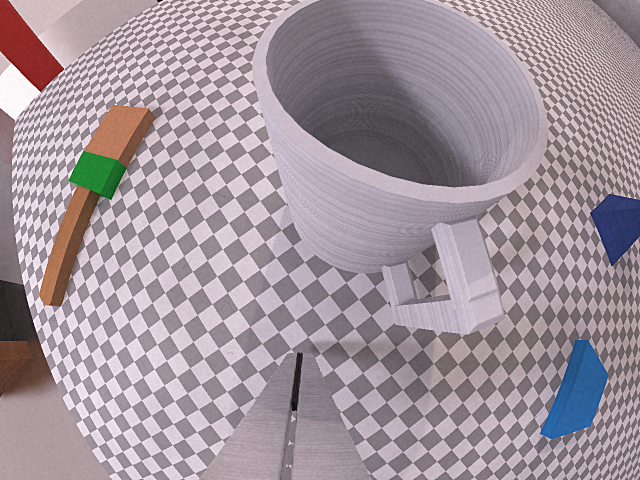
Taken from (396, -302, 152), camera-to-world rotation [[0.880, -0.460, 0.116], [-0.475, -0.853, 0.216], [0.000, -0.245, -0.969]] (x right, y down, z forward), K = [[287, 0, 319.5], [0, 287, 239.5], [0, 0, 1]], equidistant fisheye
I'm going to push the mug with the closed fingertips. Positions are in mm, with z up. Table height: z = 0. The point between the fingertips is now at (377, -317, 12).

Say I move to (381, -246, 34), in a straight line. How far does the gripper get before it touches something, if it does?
All the way
